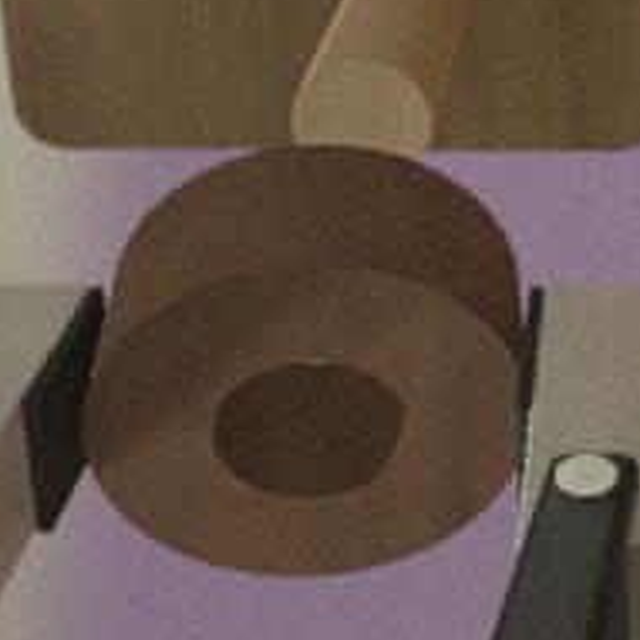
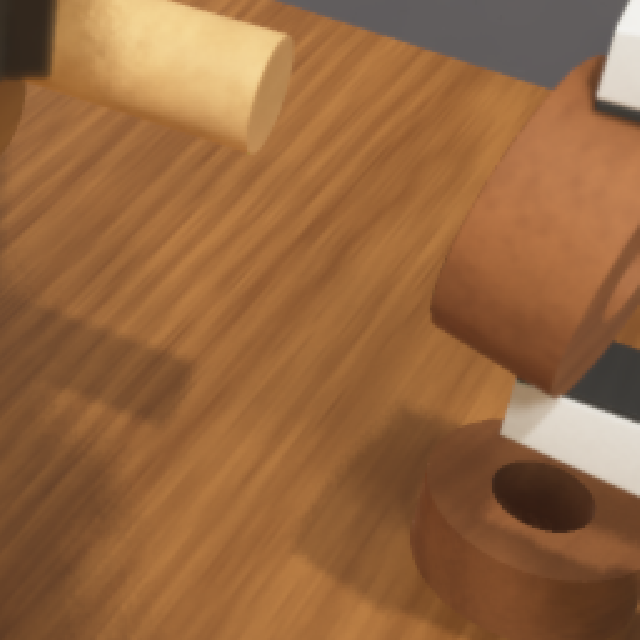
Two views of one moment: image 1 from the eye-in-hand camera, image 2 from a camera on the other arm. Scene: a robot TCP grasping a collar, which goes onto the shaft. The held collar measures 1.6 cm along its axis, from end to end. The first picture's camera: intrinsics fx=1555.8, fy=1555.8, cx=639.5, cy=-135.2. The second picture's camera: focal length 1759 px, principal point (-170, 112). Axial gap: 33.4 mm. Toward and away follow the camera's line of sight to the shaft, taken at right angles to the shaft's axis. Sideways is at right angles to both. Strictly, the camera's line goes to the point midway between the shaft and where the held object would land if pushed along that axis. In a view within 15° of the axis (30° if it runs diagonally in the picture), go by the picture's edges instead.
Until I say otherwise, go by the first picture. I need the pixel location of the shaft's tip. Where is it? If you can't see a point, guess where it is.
(361, 123)
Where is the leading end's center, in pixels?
(320, 299)
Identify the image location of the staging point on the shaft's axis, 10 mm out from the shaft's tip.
(346, 164)
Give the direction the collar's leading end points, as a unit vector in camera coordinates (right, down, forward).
[-0.13, -0.48, 0.87]
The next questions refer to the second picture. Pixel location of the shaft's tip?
(270, 95)
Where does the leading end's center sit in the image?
(519, 192)
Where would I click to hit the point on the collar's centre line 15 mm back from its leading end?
(633, 256)
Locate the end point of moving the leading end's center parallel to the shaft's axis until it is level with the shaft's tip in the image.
(262, 113)
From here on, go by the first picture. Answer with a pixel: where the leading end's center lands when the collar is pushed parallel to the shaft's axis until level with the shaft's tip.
(376, 142)
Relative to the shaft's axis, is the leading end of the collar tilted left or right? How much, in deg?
left, 11 deg
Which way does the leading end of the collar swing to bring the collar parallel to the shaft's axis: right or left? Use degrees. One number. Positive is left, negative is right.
-11
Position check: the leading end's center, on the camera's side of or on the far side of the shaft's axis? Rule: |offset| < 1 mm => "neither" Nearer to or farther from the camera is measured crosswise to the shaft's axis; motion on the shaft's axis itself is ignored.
far side
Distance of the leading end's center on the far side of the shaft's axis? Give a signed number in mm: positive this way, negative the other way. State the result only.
1.6
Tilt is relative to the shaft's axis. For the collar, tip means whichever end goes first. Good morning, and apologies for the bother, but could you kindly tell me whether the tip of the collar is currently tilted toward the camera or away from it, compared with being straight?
Toward
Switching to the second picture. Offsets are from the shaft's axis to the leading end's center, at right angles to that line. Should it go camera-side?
No.
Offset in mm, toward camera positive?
1.1 mm
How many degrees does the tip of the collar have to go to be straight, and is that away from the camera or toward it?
6°, toward the camera
